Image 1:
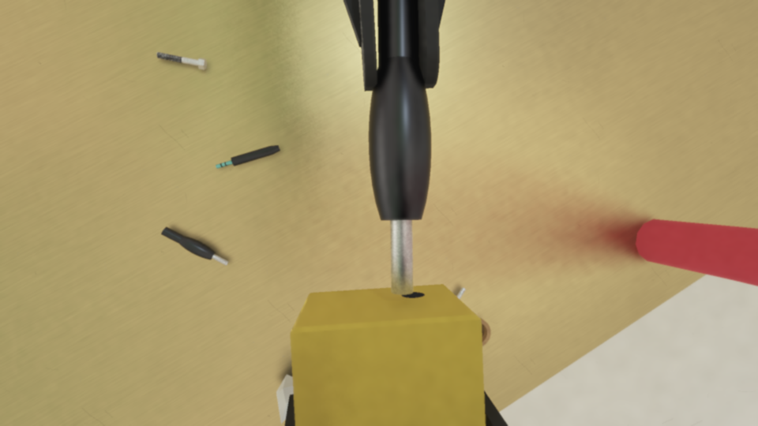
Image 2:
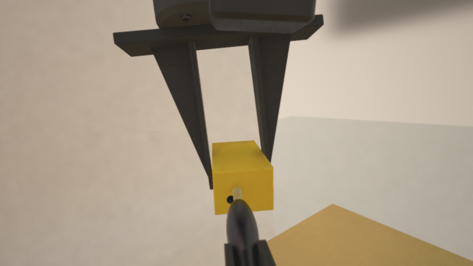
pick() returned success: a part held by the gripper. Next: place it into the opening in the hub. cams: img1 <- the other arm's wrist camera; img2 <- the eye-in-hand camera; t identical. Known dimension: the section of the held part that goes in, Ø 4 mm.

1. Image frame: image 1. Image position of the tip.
(402, 292)
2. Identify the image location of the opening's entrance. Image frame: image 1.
(413, 294)
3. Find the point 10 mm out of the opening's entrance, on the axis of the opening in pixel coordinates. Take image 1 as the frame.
(410, 244)
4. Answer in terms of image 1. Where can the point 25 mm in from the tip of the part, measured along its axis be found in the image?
(400, 154)
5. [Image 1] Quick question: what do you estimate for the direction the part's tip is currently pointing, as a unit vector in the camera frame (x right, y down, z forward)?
[0.02, 1.00, -0.01]
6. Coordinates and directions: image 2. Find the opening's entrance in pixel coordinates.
(231, 199)
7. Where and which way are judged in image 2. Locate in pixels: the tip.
(236, 191)
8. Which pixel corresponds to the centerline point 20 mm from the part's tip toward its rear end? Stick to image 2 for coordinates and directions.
(240, 216)
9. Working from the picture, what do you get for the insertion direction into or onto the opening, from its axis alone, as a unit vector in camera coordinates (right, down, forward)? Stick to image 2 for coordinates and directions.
[-0.10, -0.22, 0.97]
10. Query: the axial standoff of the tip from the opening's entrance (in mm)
2.0
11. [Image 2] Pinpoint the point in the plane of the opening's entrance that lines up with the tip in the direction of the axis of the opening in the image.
(236, 189)
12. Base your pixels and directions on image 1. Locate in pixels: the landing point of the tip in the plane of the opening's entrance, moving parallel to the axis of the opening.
(402, 303)
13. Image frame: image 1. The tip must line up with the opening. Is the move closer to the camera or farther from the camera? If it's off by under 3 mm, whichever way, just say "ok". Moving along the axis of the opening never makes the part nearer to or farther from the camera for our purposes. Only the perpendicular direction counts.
farther
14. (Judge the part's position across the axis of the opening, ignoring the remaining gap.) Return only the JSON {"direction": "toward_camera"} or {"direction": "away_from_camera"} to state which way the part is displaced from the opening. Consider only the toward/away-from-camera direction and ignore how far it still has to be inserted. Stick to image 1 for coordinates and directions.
{"direction": "toward_camera"}
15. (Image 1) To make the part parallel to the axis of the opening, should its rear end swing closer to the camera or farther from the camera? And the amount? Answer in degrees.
3° closer
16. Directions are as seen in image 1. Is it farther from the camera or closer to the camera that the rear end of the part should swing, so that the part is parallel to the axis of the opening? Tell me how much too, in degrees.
3° closer
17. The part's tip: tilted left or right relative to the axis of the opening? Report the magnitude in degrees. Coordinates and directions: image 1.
2° left
